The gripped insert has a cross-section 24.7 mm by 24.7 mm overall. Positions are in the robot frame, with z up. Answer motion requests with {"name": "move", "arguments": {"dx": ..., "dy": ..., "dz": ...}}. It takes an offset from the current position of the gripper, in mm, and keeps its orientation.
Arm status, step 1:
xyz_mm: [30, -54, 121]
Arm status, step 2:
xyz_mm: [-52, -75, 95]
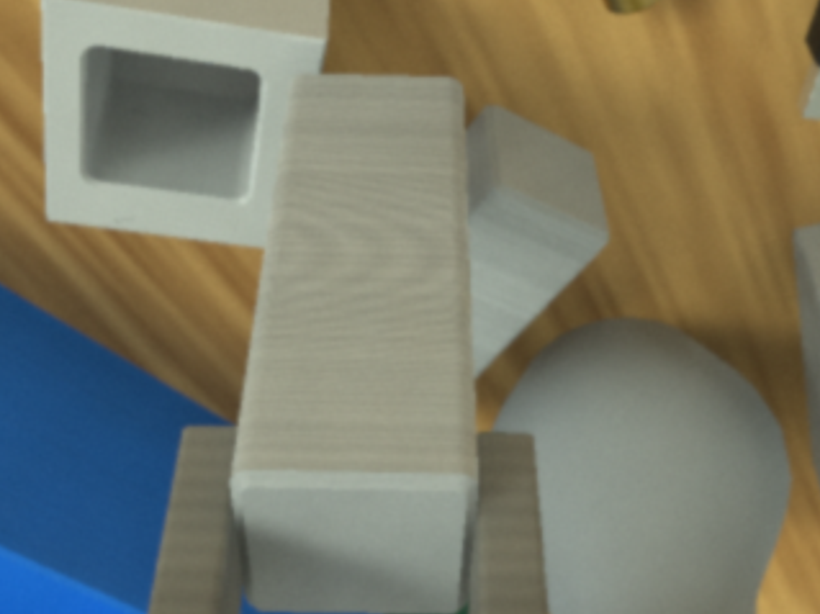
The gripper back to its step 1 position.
{"name": "move", "arguments": {"dx": 82, "dy": 21, "dz": 26}}

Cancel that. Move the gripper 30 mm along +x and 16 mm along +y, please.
{"name": "move", "arguments": {"dx": 30, "dy": 16, "dz": 0}}
